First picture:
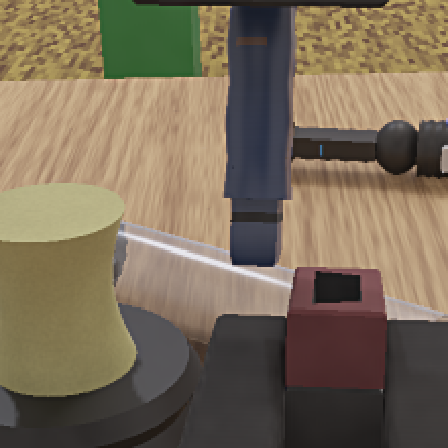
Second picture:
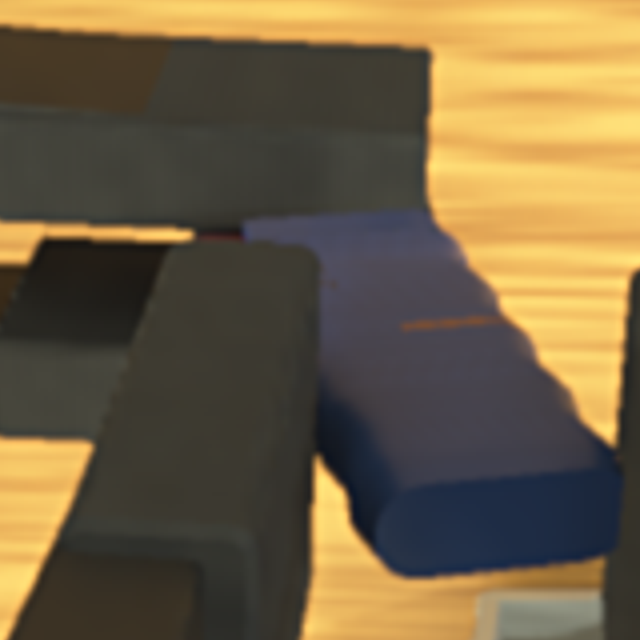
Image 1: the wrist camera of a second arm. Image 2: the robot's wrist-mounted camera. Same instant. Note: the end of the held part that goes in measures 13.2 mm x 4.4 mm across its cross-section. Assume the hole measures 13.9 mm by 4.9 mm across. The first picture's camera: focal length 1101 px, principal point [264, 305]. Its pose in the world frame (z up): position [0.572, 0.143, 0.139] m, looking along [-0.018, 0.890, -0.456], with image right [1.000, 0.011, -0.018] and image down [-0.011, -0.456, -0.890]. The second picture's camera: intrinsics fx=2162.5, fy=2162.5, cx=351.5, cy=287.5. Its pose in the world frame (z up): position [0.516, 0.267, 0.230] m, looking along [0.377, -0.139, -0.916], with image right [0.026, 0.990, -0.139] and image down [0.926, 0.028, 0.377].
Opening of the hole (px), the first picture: [337, 287]
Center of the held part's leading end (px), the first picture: [257, 263]
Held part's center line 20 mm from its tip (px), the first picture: [262, 63]
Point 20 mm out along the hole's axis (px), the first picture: [343, 86]
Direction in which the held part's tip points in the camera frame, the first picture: [-0.03, 1.00, 0.09]
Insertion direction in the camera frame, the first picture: [-0.01, 0.97, 0.26]
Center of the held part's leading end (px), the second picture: [331, 240]
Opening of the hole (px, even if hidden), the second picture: [321, 335]
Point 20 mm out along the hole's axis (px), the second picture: [339, 468]
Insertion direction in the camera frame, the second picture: [-0.07, -0.40, 0.91]
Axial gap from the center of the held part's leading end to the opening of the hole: 2 mm
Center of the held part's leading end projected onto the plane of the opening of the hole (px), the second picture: [329, 228]
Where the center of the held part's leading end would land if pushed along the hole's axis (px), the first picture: [256, 283]
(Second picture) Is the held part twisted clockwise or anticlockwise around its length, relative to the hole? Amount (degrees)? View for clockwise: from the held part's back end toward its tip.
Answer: 0°
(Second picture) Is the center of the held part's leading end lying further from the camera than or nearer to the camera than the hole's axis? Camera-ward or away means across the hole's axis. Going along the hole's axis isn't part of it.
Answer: Nearer
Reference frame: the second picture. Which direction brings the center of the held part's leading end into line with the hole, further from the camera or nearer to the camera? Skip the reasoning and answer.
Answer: Further
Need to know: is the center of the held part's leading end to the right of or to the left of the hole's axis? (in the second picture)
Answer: Right
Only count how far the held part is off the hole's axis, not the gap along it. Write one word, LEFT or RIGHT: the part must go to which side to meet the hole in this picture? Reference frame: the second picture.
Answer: LEFT
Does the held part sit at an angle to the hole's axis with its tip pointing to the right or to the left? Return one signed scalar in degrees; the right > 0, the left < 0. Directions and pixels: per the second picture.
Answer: -10
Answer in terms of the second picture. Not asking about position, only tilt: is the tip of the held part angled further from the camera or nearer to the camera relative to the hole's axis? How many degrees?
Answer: Nearer, 2°
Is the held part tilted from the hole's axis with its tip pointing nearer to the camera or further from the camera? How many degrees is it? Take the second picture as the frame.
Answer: Nearer, 2°
